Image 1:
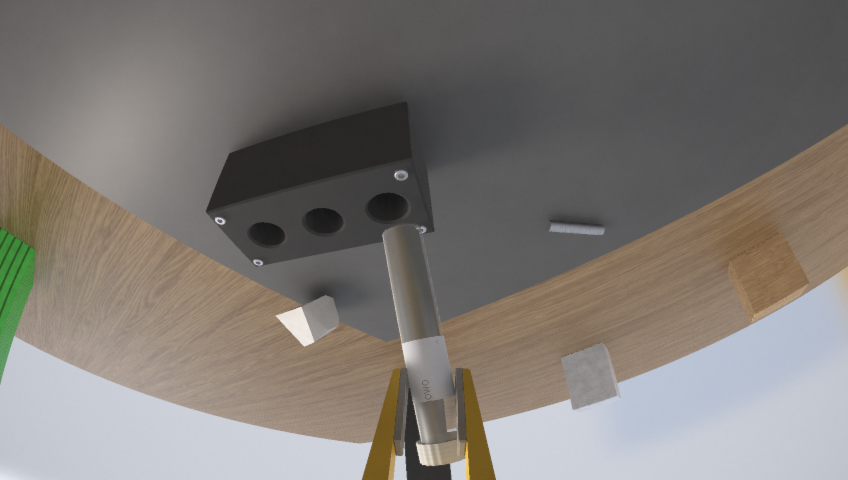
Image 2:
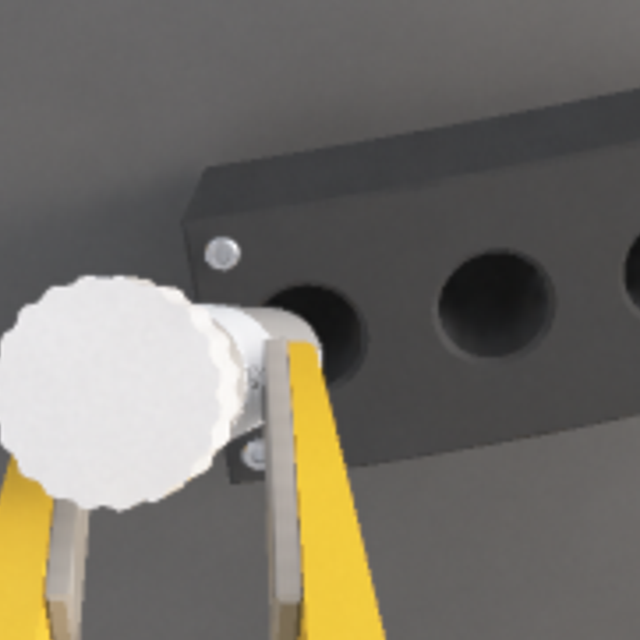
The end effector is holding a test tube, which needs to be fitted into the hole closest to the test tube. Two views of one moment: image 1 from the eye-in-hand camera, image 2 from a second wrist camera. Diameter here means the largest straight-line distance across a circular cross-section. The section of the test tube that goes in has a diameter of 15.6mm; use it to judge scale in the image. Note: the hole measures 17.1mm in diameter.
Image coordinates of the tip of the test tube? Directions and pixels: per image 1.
[401, 230]

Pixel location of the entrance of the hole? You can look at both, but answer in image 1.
[388, 209]

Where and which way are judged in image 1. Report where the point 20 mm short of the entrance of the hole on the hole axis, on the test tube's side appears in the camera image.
[389, 247]

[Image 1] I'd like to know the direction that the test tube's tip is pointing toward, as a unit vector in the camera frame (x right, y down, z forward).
[-0.19, -0.93, 0.33]

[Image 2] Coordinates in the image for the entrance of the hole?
[306, 339]

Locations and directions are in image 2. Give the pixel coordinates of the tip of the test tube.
[269, 361]

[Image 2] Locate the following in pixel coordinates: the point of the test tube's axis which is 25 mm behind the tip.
[239, 367]

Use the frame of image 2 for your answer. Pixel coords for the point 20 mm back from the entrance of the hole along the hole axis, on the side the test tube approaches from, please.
[303, 387]

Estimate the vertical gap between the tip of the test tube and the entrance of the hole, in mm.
11.3

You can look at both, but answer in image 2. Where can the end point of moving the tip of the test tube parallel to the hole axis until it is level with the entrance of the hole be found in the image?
[272, 335]

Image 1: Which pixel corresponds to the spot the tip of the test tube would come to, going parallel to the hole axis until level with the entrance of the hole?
[400, 209]

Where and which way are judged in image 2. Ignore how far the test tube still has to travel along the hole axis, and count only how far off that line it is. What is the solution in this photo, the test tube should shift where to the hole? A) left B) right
B

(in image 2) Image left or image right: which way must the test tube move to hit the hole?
Image right

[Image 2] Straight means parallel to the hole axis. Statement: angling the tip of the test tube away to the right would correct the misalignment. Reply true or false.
false

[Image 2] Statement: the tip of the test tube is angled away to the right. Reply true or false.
true

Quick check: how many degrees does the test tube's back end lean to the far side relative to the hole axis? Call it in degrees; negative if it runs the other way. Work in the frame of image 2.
-18

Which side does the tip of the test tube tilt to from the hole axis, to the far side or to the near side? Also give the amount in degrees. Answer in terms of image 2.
18 degrees to the far side
